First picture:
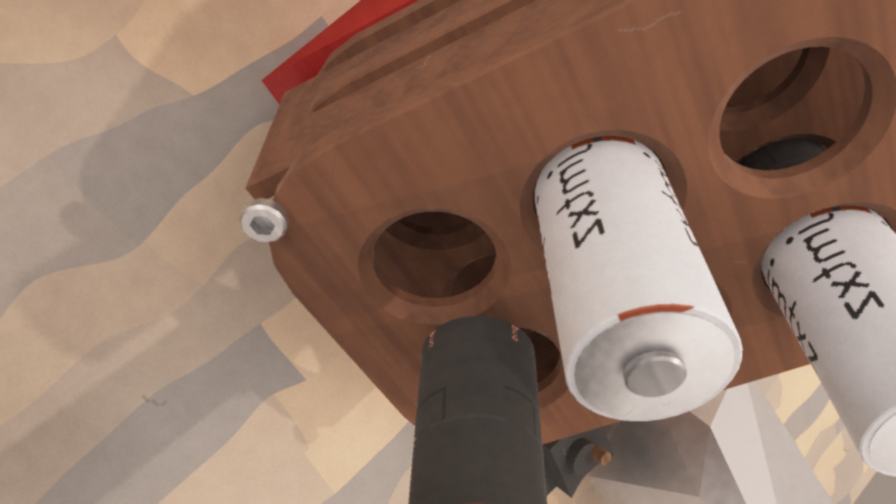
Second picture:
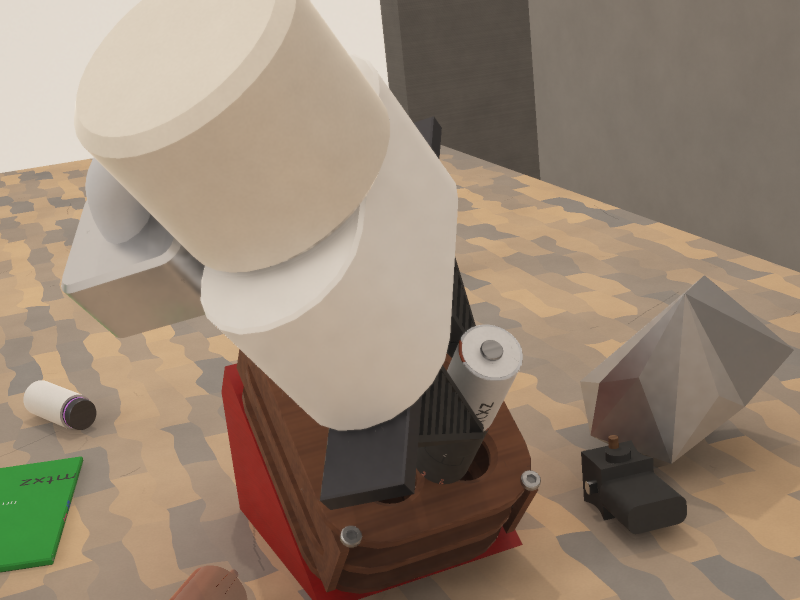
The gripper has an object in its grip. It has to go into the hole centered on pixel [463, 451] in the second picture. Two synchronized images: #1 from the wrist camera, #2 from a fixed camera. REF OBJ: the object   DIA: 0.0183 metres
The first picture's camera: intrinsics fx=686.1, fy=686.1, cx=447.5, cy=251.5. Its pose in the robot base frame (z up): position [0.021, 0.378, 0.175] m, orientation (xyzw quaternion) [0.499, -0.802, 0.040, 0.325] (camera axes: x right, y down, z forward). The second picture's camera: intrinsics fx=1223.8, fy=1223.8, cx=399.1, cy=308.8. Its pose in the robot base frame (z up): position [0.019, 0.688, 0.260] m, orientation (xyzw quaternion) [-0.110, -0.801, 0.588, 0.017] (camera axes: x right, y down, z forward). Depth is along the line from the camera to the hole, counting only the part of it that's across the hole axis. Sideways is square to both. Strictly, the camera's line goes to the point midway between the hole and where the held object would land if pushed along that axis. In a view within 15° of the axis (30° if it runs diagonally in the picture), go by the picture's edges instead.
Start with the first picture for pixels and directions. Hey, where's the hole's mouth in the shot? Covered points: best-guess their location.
(507, 374)

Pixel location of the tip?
(477, 354)

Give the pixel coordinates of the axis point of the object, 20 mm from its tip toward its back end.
(477, 461)

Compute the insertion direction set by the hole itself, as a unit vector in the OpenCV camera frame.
[0.00, -0.63, 0.78]

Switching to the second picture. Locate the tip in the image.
(441, 458)

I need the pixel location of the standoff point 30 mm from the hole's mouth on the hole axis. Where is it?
(486, 403)

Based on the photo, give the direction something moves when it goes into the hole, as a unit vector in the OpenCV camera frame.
[-0.19, 0.58, 0.79]

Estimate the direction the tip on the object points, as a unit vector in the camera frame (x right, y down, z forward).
[-0.18, 0.55, 0.81]

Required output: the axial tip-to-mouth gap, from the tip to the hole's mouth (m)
0.0025 m

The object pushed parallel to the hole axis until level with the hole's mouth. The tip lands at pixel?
(439, 462)

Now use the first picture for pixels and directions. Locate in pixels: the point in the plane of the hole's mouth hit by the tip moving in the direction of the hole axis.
(477, 343)

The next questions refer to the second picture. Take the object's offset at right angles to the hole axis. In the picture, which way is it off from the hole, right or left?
left

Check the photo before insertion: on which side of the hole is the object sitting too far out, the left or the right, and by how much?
The left, 5.6 mm

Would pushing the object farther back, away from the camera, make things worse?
No

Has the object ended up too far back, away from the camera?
No

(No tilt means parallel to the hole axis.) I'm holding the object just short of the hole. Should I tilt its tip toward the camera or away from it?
Toward the camera.

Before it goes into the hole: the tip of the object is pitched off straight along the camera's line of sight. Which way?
Away from the lens
